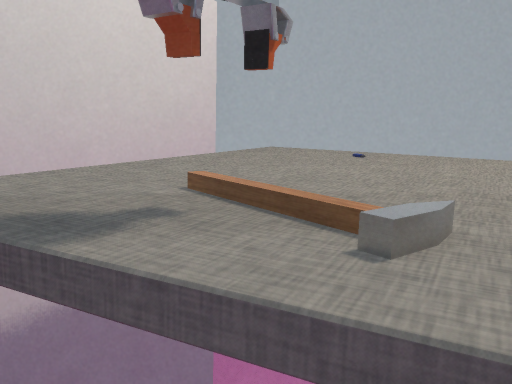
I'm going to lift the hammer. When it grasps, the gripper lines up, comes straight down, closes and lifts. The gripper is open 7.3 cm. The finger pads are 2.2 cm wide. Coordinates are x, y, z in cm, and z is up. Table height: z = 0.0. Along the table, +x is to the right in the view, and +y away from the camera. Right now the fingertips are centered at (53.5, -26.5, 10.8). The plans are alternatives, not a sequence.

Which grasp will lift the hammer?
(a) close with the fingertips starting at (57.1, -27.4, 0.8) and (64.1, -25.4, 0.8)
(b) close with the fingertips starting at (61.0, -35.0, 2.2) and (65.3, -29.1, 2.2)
(a)
